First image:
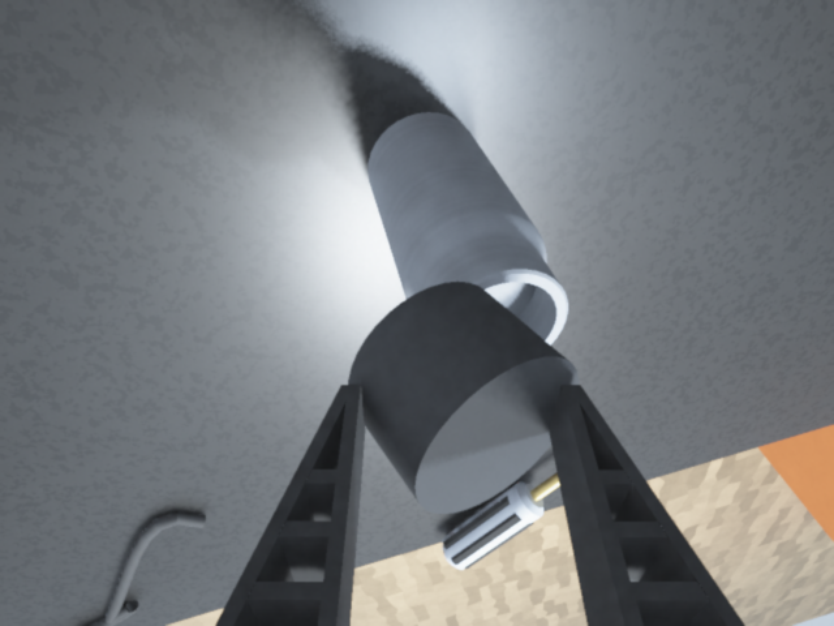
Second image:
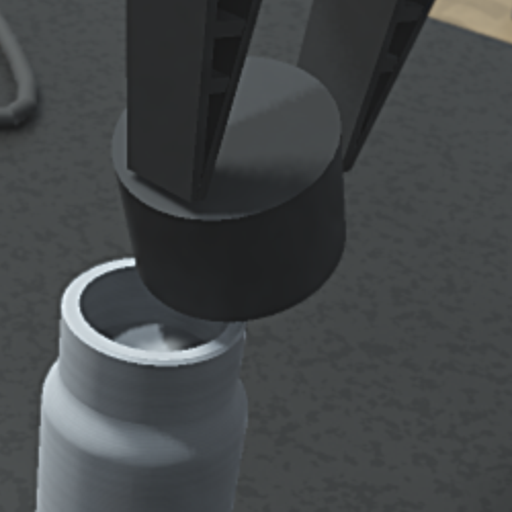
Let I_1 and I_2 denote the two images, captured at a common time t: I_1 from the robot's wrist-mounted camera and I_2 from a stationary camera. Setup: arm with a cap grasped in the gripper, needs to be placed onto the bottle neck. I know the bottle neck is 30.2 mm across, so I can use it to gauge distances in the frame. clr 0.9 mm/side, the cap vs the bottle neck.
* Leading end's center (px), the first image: [426, 357]
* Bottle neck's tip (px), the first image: [501, 328]
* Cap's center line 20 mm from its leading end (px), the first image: [489, 425]
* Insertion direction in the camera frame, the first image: [-0.21, -0.65, 0.73]
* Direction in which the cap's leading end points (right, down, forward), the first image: [-0.53, -0.54, 0.65]
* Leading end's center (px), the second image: [238, 241]
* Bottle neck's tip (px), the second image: [155, 306]
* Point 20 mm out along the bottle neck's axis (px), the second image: [166, 197]
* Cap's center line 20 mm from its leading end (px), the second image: [227, 152]
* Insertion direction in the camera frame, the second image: [-0.06, 0.74, 0.67]
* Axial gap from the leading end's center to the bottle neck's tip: 0.6 cm
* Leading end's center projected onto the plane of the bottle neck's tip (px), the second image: [234, 272]
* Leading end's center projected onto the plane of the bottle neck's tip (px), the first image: [420, 336]
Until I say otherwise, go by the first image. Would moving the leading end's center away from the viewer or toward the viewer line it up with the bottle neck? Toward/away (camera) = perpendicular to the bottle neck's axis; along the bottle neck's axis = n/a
Away
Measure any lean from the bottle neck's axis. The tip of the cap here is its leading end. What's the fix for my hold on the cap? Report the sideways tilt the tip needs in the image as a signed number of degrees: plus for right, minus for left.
19°
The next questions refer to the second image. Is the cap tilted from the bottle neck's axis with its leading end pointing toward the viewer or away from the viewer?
Away
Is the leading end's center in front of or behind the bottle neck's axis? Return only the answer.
Behind
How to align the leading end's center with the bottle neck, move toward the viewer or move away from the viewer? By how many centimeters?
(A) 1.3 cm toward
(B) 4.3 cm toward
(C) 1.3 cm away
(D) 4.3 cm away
A
